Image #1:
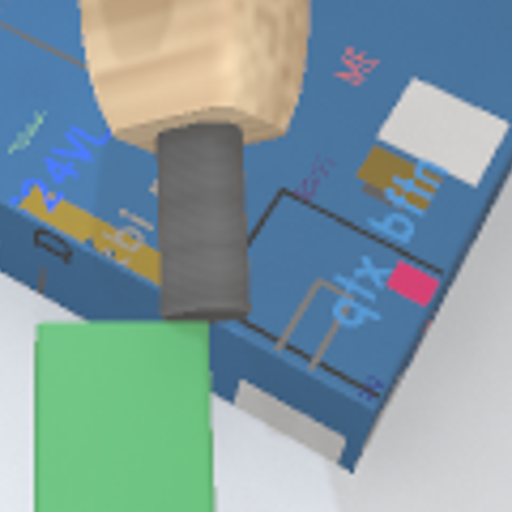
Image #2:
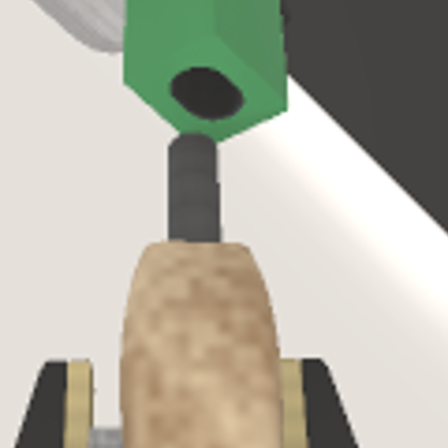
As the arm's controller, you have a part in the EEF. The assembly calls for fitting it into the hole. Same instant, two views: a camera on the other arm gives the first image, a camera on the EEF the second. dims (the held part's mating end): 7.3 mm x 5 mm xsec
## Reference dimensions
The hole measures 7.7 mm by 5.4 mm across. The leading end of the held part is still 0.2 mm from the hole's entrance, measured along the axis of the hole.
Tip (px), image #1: [205, 316]
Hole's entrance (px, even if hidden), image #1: [121, 336]
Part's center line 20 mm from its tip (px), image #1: [196, 68]
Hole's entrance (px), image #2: [206, 94]
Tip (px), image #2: [192, 154]
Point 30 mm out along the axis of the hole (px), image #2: [217, 381]
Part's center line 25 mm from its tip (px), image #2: [198, 385]
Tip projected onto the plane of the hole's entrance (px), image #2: [192, 153]
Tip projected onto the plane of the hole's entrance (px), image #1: [205, 318]
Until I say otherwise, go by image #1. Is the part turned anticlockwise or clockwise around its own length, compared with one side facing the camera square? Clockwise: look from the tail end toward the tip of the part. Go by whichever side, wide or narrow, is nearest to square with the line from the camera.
Clockwise
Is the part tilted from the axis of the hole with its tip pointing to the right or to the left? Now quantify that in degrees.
0 degrees
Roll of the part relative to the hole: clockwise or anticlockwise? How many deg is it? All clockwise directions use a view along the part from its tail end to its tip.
Clockwise, 37 degrees
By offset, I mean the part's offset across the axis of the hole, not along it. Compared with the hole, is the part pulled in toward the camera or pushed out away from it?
Pulled in
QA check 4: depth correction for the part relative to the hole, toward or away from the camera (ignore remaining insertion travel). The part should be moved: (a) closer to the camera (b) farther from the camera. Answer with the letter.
b
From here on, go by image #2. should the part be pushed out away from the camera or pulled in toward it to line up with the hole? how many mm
pulled in toward the camera, 8.9 mm
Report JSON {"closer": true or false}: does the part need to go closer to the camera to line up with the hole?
{"closer": true}
